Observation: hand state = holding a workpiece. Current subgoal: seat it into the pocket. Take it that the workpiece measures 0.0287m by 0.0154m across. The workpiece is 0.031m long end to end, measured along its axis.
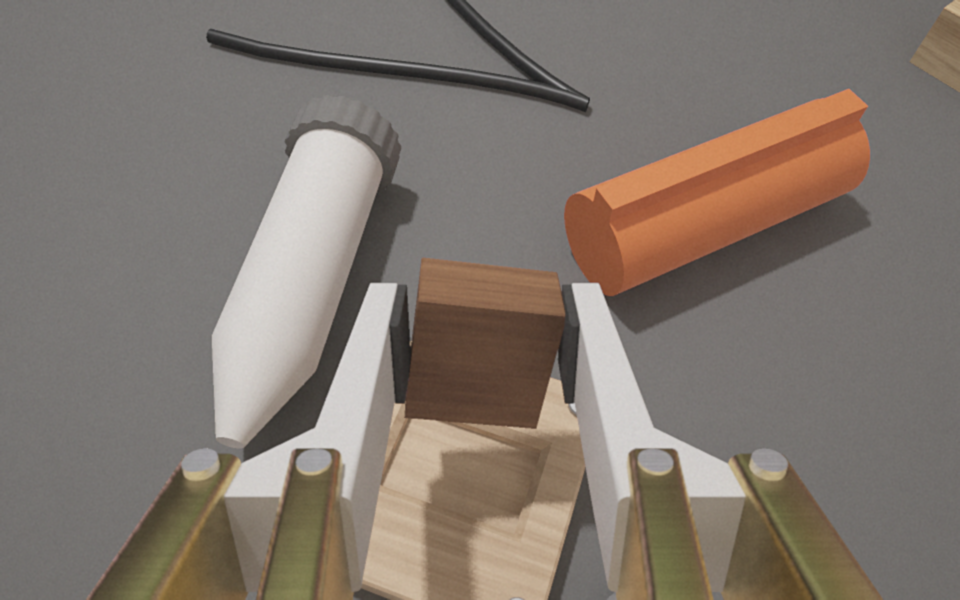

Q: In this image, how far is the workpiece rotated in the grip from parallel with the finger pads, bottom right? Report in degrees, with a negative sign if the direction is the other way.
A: -9

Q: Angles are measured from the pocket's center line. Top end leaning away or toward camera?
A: away

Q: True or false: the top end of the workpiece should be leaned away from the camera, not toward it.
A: False

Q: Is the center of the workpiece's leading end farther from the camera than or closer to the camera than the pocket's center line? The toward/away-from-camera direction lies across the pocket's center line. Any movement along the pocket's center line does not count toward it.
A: farther

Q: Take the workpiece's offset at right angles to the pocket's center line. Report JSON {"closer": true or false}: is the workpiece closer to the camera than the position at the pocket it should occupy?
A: {"closer": false}

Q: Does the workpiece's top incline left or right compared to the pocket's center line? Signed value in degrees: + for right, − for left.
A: 7

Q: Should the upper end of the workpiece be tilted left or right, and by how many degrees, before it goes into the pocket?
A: Left, 7 degrees

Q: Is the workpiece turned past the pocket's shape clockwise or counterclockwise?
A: counterclockwise

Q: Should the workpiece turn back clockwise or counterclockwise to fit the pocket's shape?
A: clockwise
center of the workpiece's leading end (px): (470, 400)
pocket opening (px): (460, 463)
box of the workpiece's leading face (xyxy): [406, 373, 534, 429]
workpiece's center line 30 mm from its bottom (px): (491, 290)
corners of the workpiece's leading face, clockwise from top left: (409, 373), (528, 383), (534, 429), (406, 418)
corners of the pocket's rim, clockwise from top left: (410, 402), (542, 447), (514, 531), (375, 481)
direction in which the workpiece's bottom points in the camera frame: [-0.15, 0.81, 0.57]
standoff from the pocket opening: 21.7 mm
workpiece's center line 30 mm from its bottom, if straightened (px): (471, 334)
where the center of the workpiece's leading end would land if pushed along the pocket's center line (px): (469, 436)
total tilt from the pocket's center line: 24 degrees
